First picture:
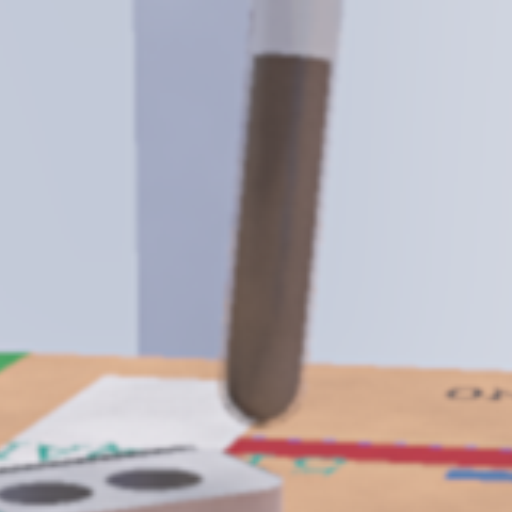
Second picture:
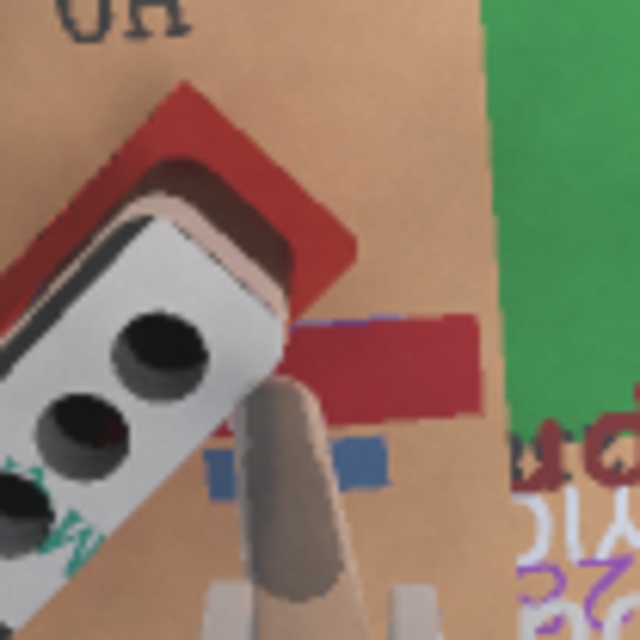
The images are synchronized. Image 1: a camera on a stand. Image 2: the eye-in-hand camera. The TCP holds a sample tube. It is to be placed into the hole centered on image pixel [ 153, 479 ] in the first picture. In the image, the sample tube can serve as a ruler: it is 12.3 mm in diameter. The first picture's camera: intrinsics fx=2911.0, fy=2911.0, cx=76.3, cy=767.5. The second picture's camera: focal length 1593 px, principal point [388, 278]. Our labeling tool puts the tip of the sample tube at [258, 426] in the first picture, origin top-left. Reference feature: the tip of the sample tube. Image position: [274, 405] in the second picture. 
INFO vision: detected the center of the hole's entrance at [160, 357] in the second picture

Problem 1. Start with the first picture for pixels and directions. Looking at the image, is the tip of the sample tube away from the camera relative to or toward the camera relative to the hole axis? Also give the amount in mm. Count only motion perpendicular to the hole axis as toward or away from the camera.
Toward, 9.3 mm
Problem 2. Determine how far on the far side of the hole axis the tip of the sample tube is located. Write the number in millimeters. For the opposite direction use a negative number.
-9.3
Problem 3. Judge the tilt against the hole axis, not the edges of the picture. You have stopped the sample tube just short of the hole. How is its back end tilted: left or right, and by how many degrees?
Right, 5.3°
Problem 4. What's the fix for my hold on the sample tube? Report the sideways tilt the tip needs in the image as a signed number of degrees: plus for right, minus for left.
5.3°
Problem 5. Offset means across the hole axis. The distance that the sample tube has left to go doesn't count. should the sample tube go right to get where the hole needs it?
no
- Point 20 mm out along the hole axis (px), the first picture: [152, 340]
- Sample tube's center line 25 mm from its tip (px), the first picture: [275, 245]
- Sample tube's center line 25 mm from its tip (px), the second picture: [284, 473]
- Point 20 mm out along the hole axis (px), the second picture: [142, 405]
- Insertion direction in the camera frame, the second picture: [-0.02, -0.27, 0.96]
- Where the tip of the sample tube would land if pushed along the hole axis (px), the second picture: [277, 382]
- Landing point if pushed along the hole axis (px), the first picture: [258, 493]
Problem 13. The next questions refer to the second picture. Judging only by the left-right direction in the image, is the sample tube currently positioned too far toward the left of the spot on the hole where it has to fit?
No
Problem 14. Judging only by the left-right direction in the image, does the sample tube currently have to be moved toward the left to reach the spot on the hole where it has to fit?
Yes
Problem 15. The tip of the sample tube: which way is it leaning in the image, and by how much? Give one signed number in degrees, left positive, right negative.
5.3°
